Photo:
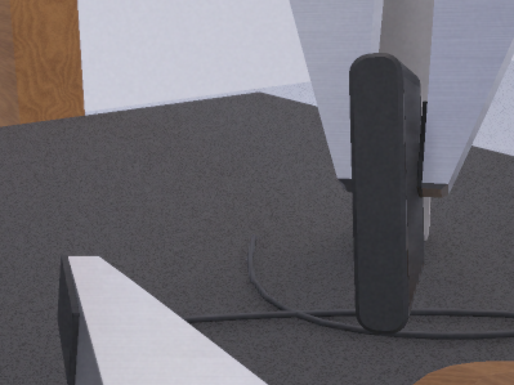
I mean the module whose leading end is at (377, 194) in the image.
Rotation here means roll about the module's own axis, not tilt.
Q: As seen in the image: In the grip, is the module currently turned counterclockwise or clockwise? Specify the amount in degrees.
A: counterclockwise, 4 deg
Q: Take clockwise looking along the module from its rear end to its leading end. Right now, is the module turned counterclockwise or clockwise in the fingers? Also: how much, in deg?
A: clockwise, 4 deg
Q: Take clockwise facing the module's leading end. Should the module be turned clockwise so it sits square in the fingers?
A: yes
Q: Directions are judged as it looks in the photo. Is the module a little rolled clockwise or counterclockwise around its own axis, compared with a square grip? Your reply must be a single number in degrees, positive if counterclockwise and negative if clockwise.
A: 4
